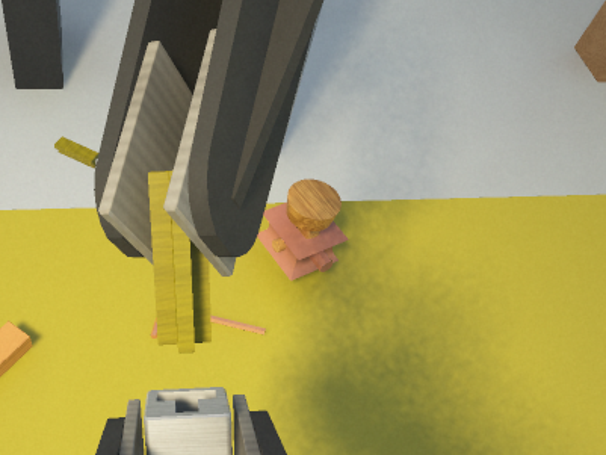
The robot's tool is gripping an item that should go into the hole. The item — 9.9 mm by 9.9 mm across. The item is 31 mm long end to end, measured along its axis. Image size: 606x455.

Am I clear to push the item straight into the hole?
No. Turn the item 2 deg clockwise, as seen from its rear end. Then slide it straight in.
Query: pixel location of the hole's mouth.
x=186, y=401
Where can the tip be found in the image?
x=185, y=346
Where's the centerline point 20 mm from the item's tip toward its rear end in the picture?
x=180, y=234
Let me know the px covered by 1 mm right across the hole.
5.4
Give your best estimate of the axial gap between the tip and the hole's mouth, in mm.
10 mm
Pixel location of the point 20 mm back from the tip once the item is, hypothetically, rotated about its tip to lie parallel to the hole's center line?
x=180, y=234
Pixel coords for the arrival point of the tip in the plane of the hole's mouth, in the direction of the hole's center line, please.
x=188, y=400
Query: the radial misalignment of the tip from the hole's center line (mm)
0 mm
